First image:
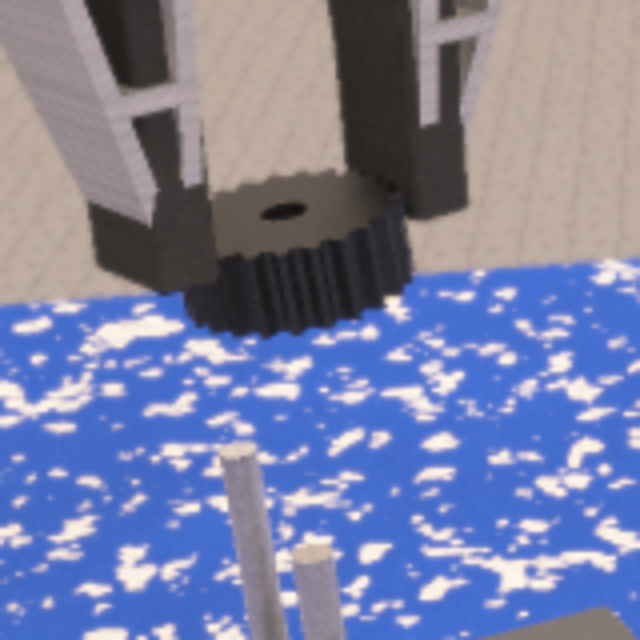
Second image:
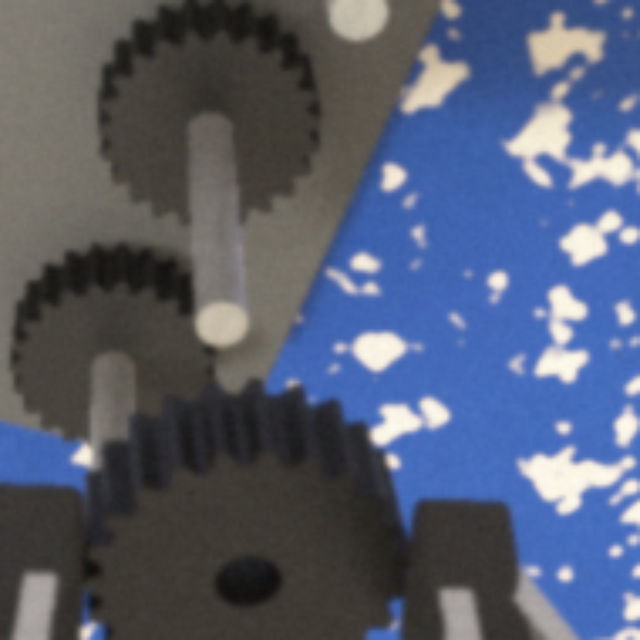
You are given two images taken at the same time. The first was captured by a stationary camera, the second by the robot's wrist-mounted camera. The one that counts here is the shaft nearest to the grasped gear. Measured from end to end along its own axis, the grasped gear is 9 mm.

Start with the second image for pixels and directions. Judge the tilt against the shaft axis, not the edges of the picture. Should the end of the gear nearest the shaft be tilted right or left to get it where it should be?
right

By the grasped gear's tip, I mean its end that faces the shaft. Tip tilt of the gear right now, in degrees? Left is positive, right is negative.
+3°

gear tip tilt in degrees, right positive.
-3

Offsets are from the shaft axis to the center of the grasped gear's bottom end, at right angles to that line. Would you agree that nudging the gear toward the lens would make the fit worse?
Yes

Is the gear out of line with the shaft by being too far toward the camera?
Yes

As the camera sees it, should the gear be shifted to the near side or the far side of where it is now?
the far side
